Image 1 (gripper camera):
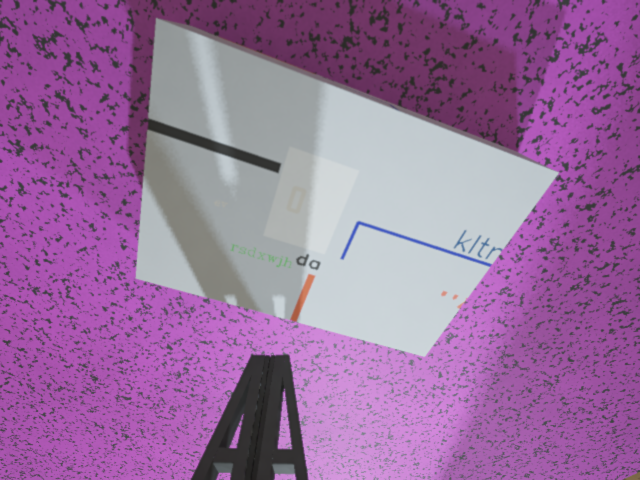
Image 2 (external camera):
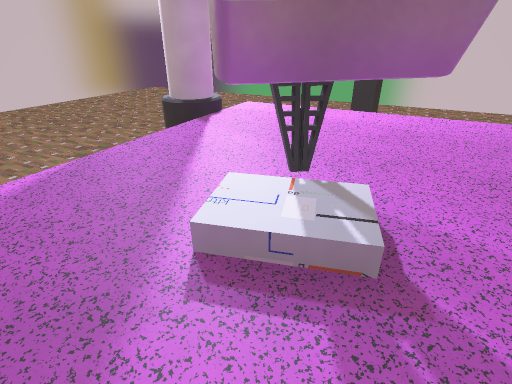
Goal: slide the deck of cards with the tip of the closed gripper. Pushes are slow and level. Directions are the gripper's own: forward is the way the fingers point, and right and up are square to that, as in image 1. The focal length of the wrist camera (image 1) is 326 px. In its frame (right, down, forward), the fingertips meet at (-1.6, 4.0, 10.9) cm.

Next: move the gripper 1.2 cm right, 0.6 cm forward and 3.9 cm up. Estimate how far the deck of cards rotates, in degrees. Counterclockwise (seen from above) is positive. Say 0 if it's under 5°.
0
